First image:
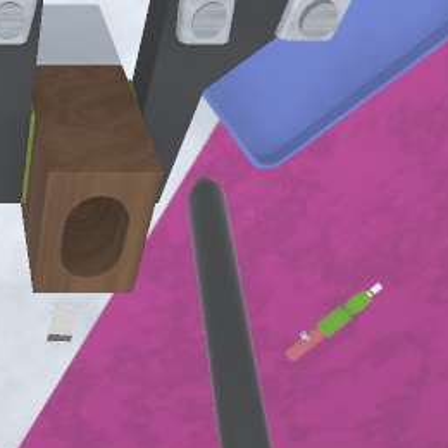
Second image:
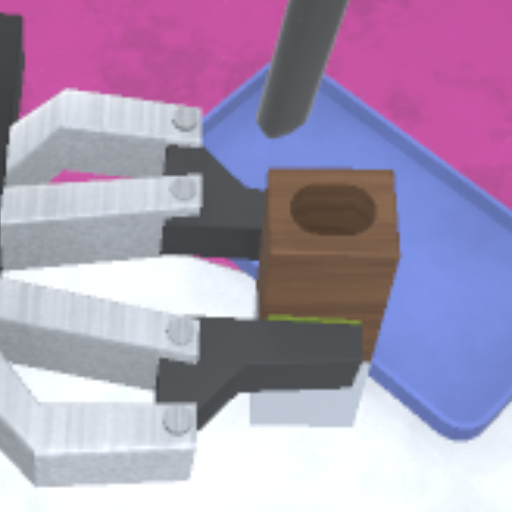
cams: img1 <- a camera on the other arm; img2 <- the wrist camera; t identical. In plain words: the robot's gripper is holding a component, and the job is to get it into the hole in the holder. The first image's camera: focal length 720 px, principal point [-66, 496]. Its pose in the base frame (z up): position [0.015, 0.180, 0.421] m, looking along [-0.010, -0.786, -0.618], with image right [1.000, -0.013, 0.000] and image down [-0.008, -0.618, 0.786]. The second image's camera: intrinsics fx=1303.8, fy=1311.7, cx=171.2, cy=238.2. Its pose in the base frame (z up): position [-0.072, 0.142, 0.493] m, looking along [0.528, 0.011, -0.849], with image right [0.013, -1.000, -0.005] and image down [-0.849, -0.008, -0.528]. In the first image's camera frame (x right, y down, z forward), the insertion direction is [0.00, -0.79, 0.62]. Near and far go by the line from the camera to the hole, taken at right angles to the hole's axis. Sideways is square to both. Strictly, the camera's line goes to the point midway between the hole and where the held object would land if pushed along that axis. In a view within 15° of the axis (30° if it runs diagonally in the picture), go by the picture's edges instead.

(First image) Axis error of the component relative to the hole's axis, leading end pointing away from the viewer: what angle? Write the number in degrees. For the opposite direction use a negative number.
-2
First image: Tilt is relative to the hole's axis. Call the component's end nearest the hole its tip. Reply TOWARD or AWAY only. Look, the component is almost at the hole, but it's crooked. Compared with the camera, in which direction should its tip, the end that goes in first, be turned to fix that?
AWAY
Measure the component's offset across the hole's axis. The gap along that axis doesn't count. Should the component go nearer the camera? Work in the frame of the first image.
No
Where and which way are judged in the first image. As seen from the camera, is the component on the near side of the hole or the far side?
near
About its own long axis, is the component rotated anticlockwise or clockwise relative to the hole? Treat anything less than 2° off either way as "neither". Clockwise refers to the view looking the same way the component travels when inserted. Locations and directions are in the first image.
Anticlockwise
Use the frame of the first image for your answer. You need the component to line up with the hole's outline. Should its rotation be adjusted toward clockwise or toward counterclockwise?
It should be adjusted toward clockwise.
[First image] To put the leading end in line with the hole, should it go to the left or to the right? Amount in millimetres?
15.7 mm left
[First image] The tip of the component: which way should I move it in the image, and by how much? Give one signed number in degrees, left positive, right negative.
8°
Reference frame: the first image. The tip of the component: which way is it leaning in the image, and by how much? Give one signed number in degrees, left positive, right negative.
-8°
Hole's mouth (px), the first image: [93, 238]
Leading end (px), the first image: [204, 193]
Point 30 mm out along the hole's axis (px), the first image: [127, 377]
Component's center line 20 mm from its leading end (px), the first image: [220, 293]
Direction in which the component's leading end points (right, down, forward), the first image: [0.10, -0.84, 0.54]
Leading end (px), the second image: [278, 129]
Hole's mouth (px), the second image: [333, 209]
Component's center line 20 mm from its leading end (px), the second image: [300, 58]
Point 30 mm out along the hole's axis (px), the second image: [355, 86]
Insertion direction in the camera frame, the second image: [0.00, 0.53, 0.85]
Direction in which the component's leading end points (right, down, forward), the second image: [-0.09, 0.43, 0.90]
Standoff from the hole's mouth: 2.3 mm
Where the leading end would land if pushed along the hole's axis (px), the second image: [277, 137]
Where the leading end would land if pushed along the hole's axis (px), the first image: [200, 184]
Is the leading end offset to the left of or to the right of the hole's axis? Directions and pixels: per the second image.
Left
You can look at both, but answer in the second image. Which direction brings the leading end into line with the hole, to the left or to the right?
Right
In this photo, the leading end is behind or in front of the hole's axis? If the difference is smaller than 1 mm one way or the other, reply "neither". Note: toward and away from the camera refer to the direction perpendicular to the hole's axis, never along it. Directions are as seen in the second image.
Behind
